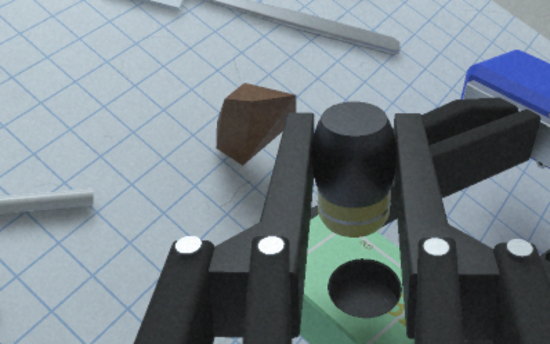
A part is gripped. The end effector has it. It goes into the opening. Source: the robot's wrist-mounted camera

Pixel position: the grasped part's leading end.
(353,216)
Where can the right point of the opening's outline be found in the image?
(399,289)
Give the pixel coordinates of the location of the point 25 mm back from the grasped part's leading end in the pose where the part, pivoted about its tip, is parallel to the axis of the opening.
(356,136)
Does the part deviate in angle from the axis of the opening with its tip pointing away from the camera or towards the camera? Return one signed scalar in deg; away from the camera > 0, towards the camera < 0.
-5
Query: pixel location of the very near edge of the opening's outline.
(363,316)
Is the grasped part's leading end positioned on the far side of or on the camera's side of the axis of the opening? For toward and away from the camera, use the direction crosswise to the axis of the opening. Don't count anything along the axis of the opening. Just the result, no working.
far side
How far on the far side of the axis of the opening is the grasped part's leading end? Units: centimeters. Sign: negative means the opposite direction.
+0.31
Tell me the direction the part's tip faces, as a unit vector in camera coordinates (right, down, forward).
[0.00, 0.92, 0.38]
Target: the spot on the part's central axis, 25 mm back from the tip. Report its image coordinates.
(354,130)
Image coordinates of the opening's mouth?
(364,287)
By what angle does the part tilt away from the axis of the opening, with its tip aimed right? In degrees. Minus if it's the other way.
+1
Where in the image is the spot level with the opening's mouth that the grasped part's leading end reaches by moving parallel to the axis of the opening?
(351,277)
